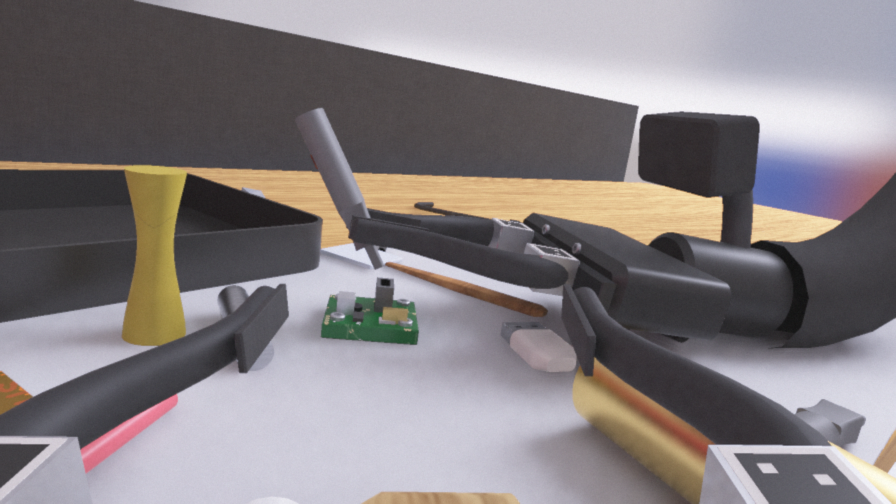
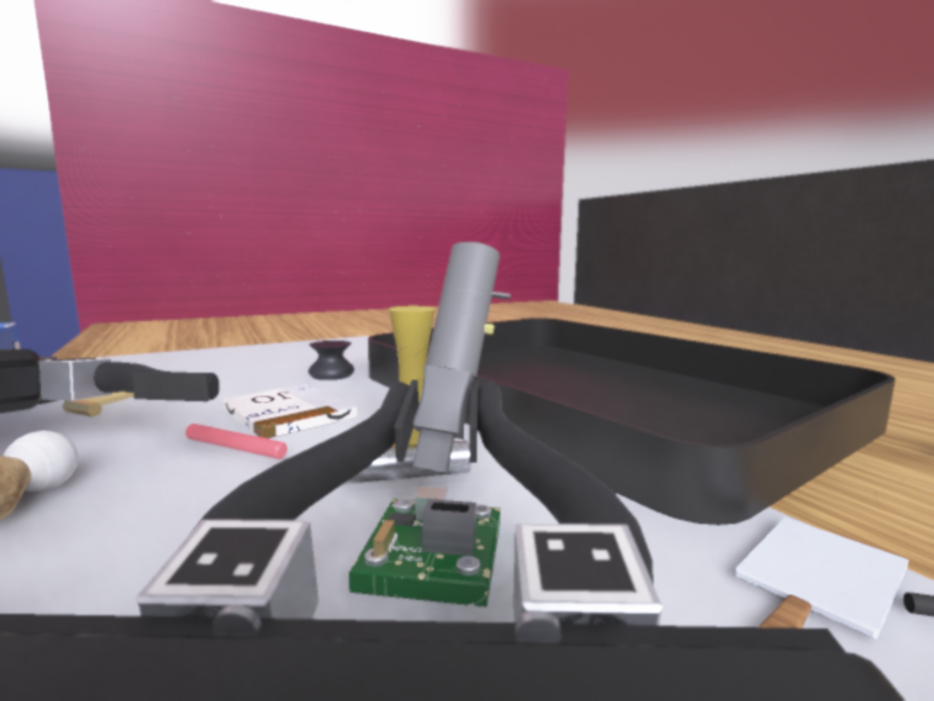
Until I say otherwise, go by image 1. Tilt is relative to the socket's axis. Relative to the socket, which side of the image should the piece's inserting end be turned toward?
Left
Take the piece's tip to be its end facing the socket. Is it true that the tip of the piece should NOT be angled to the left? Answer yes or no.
no
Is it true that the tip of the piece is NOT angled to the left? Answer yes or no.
yes
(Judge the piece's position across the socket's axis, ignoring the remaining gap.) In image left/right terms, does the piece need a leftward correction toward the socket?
No
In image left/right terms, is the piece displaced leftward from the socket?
Yes
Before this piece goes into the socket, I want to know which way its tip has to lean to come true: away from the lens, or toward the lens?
Away from the lens
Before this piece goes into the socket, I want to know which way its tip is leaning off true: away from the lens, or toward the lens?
Toward the lens
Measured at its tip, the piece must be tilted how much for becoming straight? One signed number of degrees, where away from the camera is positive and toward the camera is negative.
+6.4°
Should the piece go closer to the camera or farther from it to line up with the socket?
Farther
